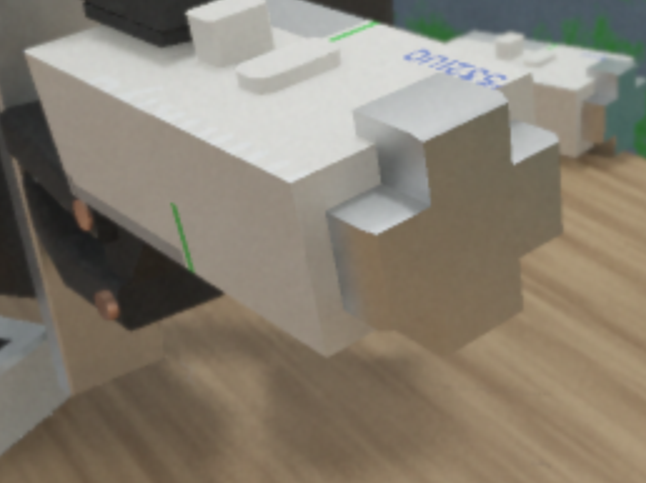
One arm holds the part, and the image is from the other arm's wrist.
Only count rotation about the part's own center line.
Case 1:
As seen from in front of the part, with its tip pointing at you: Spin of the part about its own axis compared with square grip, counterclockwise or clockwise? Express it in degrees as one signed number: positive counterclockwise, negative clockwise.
6
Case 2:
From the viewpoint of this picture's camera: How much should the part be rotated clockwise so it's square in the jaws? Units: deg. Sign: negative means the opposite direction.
6
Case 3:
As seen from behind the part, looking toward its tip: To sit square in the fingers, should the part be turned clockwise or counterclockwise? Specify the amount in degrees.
6° counterclockwise
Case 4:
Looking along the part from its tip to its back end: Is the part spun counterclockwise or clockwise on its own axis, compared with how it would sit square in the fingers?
counterclockwise
